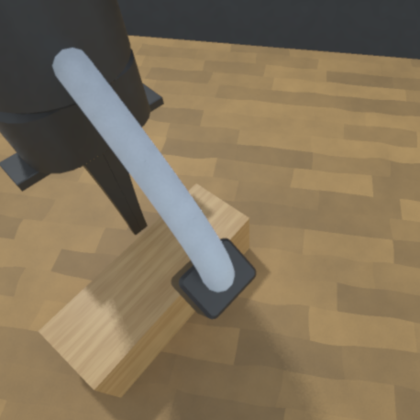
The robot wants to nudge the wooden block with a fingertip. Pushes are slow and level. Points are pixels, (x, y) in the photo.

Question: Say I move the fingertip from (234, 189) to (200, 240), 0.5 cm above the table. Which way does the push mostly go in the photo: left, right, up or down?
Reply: down

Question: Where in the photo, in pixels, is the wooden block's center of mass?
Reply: (161, 282)

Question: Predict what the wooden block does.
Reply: It slides along with almost no turn.
